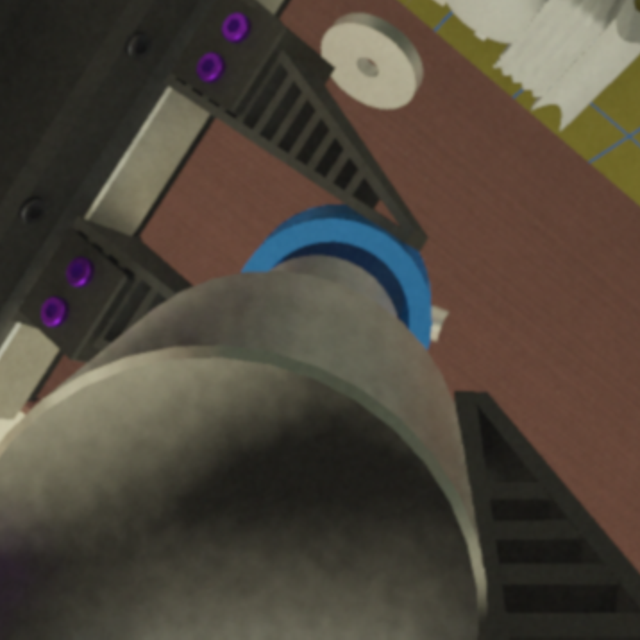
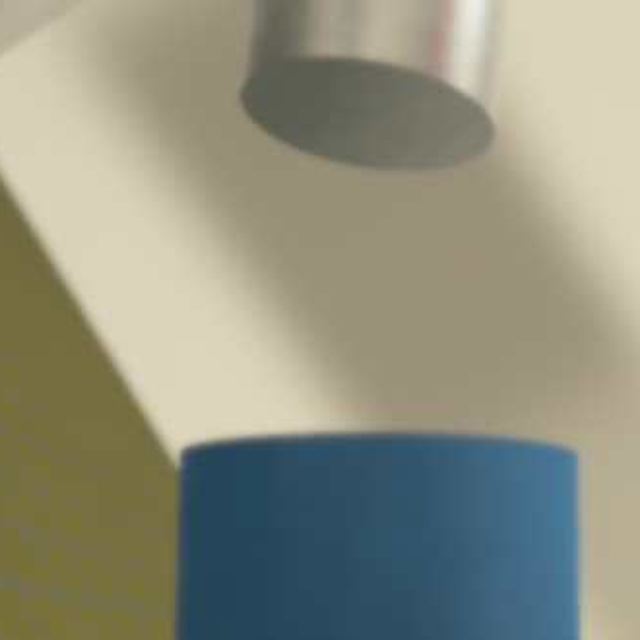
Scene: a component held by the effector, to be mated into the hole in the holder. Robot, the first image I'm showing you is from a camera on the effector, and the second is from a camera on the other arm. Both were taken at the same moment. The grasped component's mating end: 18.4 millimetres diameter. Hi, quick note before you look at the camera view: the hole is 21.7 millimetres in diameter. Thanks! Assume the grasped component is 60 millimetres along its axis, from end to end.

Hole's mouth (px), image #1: x=330, y=320
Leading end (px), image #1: x=317, y=337
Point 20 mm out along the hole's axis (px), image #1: x=323, y=344
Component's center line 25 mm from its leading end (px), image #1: x=291, y=406
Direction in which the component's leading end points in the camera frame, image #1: [0.01, -0.11, 0.99]
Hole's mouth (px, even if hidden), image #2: x=384, y=457
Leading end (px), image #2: x=369, y=120
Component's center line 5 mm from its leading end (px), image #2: x=376, y=55
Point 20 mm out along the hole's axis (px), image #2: x=385, y=187
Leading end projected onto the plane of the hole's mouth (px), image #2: x=366, y=455
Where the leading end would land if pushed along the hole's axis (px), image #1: x=327, y=309
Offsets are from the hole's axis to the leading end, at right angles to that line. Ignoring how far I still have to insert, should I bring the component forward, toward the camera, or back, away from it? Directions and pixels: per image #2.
I should bring it back.
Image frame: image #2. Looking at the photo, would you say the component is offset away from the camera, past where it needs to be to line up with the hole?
No
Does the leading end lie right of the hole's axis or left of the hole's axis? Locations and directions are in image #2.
Left
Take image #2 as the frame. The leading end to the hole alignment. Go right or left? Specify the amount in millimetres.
1.2 mm right
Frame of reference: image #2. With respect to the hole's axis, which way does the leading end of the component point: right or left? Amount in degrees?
5 deg left
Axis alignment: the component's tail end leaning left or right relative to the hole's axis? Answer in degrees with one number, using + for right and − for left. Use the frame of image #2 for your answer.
5
